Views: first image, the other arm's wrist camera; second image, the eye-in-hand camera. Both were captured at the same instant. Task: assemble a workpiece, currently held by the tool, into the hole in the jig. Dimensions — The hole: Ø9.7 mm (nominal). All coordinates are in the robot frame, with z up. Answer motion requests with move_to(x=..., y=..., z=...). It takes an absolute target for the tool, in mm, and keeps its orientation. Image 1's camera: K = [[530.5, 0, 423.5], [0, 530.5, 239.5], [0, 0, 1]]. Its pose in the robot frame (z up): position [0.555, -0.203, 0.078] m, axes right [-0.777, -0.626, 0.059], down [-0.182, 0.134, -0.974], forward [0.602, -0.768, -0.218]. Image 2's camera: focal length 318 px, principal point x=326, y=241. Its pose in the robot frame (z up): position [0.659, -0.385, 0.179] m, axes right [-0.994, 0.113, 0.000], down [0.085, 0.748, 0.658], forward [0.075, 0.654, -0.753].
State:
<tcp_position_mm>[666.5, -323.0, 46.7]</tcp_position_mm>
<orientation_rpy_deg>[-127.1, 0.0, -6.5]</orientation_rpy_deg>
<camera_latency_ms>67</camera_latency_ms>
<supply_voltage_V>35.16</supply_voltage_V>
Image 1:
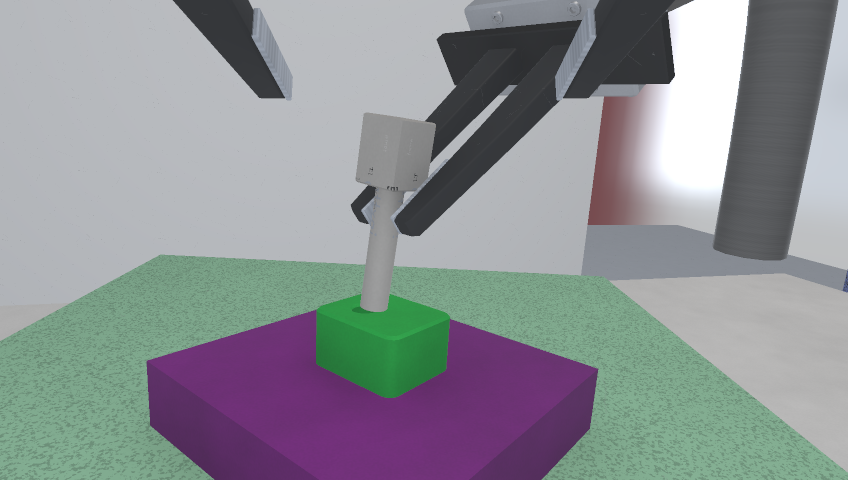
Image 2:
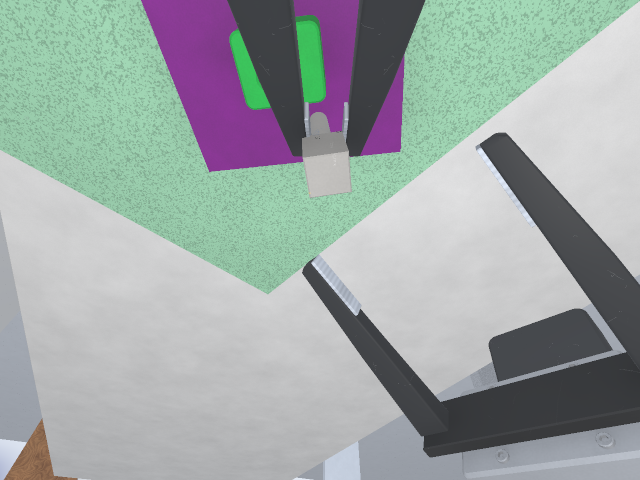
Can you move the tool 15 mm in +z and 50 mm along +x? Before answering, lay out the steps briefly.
Now at [666.5, -323.0, 46.7]
Move by [50.0, 0.0, 15.0]
x: 666.5 + 50.0 = 716.5
y: -323.0 + 0.0 = -323.0
z: 46.7 + 15.0 = 61.7
Answer: move_to(x=716.5, y=-323.0, z=61.7)

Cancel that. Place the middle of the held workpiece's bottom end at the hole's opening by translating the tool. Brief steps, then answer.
Now at [666.5, -323.0, 46.7]
Move by [23.3, -19.5, -11.7]
x: 666.5 + 23.3 = 689.8
y: -323.0 - 19.5 = -342.5
z: 46.7 - 11.7 = 35.0
Answer: move_to(x=689.8, y=-342.5, z=35.0)

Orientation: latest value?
[-127.1, 0.0, -6.5]
